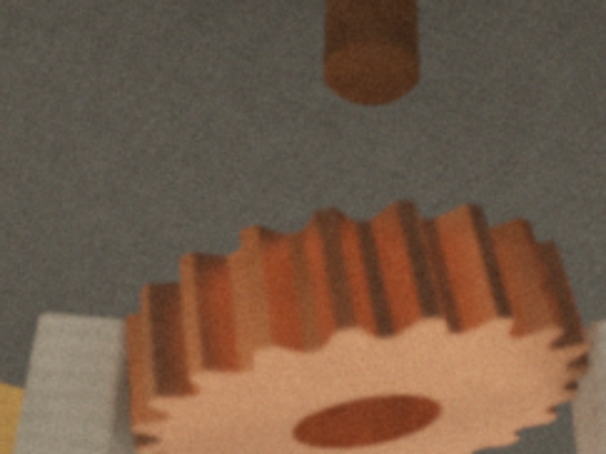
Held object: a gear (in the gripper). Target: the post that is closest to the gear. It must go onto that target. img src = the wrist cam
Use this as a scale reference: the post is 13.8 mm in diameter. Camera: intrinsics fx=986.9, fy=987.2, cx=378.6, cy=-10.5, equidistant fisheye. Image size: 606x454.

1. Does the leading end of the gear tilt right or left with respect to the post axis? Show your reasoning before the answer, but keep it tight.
Leading end at (348, 321)
10 mm back along its center line: (363, 399)
If it were straight, that would be at (348, 401)
The difference has a component of 15.0 px right
At about 9.03 px/mm, that's 15.0 / 9.03 = 1.7 mm
Its back end leans asin(1.7 / 10) = 10° that way, so its leading end points left
Final answer: Left
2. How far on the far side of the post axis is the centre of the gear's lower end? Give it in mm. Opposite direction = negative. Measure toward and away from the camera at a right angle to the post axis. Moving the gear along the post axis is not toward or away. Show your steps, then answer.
Leading end at (348, 321), post at (371, 84)
Gap along the axis ≈ 37.2 mm
Pushed straight on, it lands at (350, 73)
Its miss has a component of 10.9 px closer to the camera
Scale that way ≈ 4.49 px/mm
Offset = 10.9 / 4.49 = 2.4 mm
Final answer: -2.4
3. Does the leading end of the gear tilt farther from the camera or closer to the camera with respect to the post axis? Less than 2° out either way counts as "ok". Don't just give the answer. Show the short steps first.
If it were straight, the gear would be seen about 66° from end-on
It's seen about 65° from end-on
Its back end leans 66 - 65 = 1° closer to the camera, so its leading end points farther from the camera
Final answer: ok
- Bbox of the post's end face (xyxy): [334, 60, 408, 106]
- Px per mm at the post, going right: 7.2
